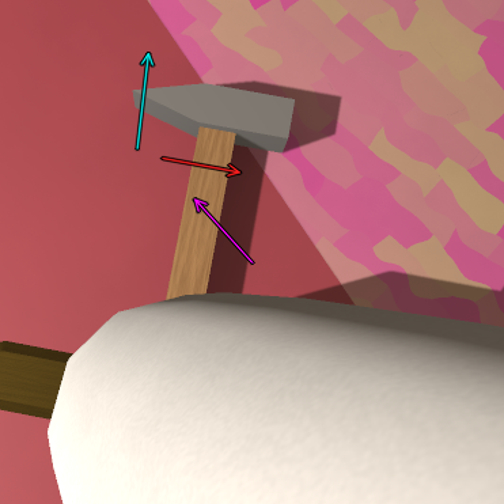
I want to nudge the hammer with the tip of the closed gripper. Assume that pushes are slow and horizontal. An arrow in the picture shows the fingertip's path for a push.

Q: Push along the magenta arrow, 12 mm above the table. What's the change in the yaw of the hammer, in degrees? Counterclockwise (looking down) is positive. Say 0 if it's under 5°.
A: -24
